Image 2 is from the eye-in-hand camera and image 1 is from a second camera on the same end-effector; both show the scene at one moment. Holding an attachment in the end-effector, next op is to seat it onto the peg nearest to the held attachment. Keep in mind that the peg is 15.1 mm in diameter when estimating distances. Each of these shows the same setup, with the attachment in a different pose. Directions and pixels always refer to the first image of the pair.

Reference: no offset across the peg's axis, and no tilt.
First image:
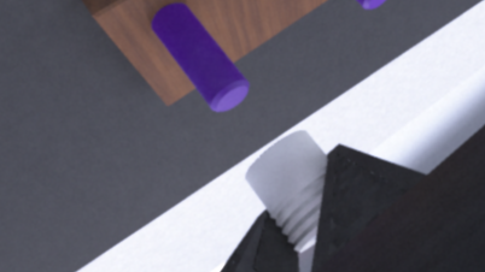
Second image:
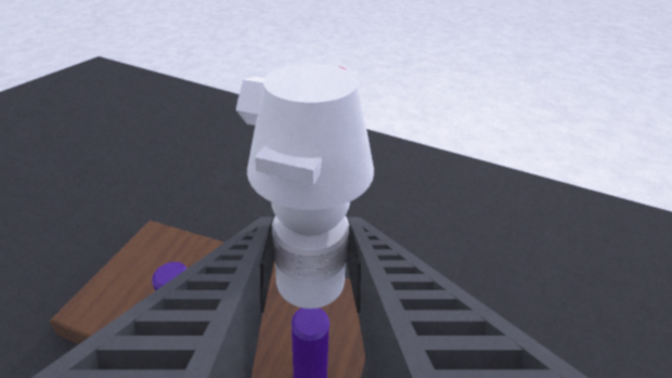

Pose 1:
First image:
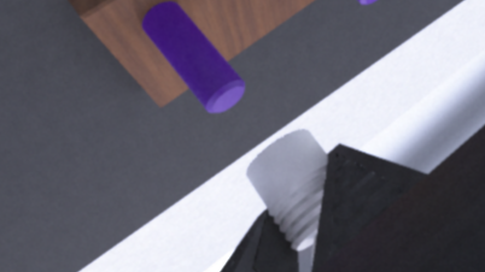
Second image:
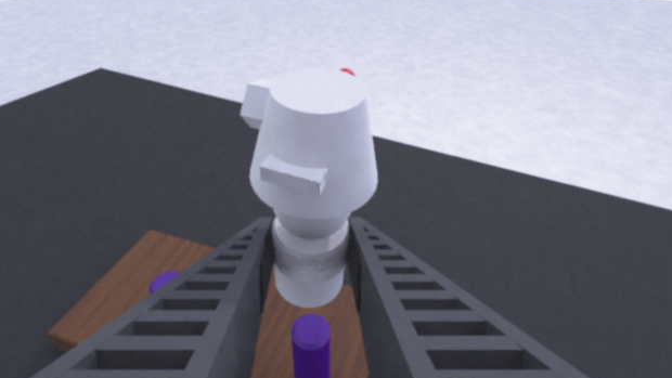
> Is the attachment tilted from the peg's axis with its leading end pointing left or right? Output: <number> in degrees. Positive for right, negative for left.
4
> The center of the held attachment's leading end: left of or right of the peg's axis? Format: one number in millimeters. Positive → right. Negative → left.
1.3
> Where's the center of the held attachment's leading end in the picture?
(278, 153)

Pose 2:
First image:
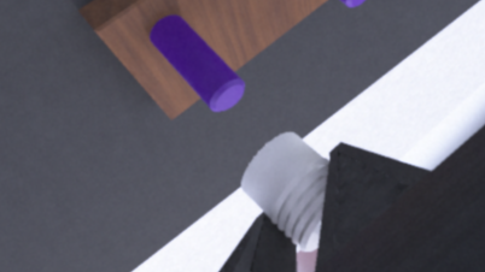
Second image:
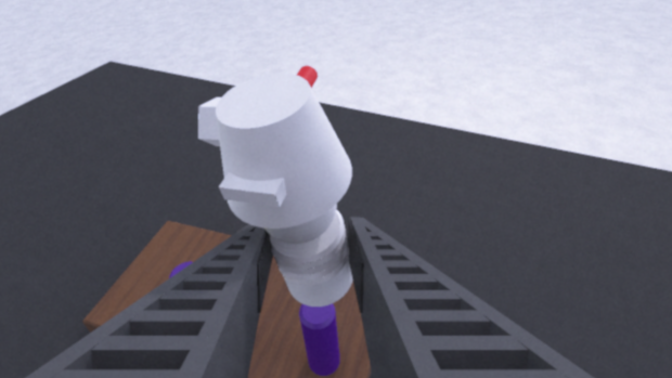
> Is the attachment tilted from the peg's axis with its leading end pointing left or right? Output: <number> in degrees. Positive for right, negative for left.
-5
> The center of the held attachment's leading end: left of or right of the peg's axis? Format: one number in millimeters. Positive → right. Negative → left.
-4.7
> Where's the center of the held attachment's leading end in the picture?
(270, 162)

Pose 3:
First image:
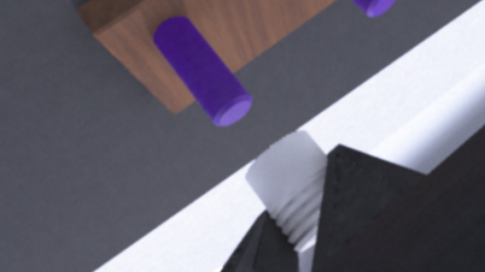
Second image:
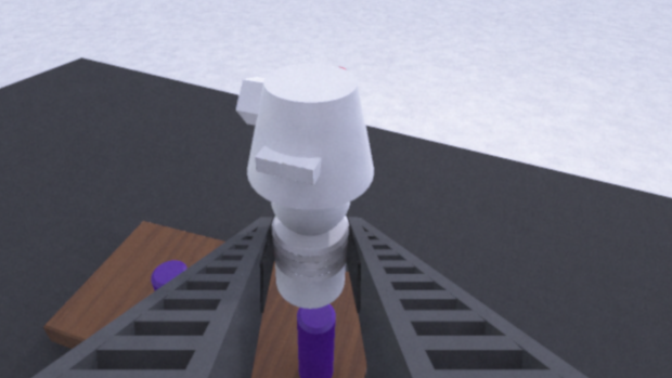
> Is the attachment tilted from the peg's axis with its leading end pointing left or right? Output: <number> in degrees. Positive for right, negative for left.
0
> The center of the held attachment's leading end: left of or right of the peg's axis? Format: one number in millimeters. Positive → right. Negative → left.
2.1
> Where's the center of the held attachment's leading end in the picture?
(276, 155)

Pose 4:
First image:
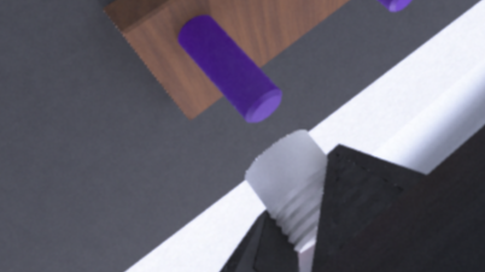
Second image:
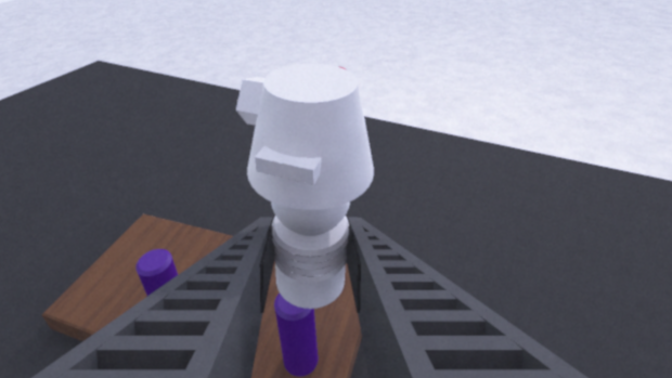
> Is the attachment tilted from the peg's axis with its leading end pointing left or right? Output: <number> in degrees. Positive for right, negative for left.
3
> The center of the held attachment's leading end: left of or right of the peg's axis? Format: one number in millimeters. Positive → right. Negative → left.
-7.4
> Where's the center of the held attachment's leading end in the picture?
(276, 155)
